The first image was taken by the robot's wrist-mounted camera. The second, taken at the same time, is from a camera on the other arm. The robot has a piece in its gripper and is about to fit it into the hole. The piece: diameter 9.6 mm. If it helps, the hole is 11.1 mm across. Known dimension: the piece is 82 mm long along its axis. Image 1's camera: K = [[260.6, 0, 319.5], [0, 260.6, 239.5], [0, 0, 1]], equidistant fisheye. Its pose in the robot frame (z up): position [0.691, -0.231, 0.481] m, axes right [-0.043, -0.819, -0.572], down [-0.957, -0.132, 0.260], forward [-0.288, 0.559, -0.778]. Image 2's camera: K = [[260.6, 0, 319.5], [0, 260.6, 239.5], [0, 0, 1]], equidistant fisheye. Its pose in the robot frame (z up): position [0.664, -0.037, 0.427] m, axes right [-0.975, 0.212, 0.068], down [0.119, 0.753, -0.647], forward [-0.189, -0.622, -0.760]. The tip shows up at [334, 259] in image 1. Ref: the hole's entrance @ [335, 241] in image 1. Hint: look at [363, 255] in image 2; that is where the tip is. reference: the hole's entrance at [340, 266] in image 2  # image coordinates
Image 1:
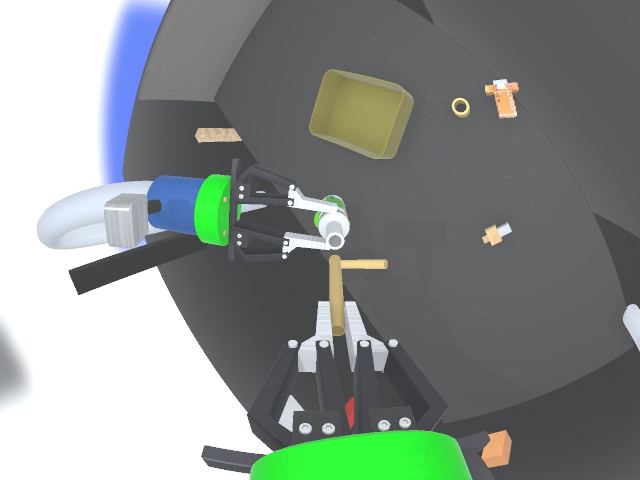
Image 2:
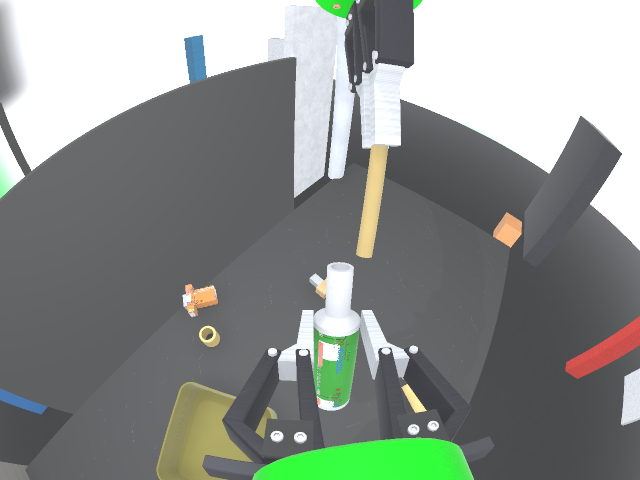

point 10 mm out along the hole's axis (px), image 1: [335, 245]
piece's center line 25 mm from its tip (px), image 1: [335, 276]
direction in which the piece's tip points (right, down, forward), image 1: [0.03, -0.45, 0.89]
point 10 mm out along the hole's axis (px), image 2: [341, 250]
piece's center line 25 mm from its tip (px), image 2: [370, 213]
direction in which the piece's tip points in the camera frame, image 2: [-0.11, 0.96, 0.26]
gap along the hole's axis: 7 mm
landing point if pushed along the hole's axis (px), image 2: [363, 266]
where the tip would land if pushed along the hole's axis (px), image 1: [334, 256]
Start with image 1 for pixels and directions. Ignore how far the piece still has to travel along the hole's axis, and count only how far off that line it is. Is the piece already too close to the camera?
No
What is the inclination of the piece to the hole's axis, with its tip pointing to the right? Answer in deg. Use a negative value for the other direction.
1
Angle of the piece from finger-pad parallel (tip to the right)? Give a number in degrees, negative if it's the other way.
2
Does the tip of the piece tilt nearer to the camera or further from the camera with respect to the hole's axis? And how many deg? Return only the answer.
nearer, 5 degrees
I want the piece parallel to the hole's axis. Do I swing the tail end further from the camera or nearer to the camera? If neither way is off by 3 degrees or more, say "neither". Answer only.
nearer
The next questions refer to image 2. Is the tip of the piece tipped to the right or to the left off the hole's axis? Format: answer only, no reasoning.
left
